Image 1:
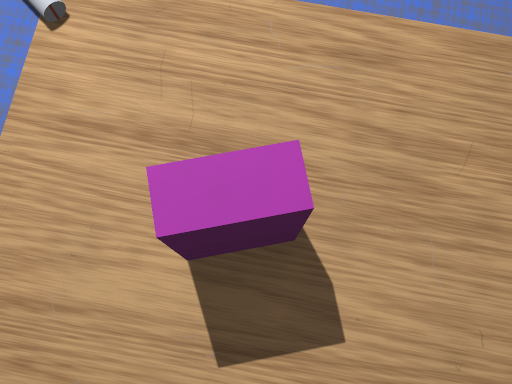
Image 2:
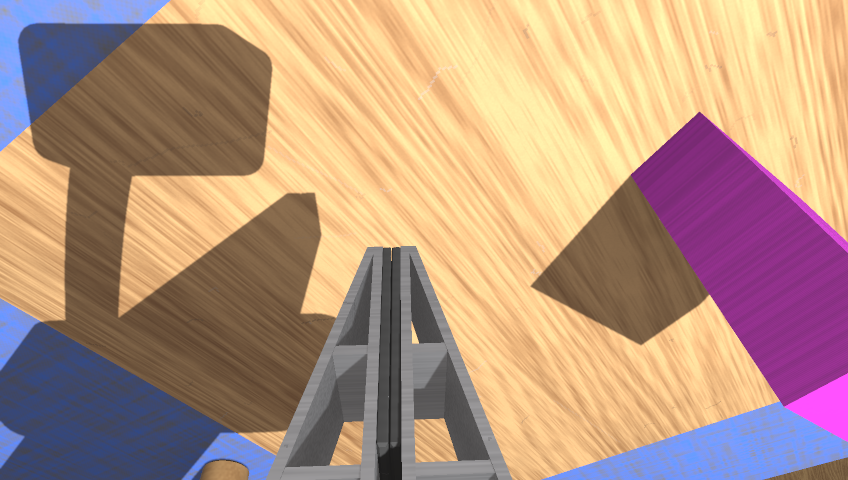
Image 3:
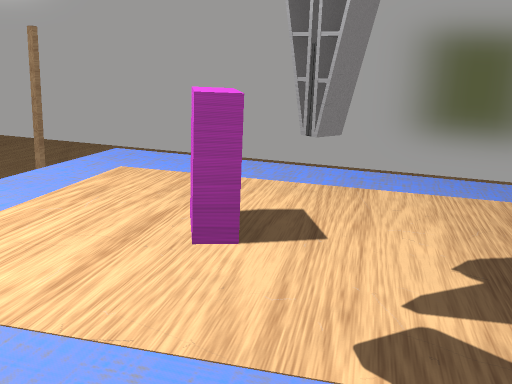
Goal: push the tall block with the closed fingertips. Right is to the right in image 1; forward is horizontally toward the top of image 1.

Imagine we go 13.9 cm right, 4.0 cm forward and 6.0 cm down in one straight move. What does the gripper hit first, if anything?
The tall block
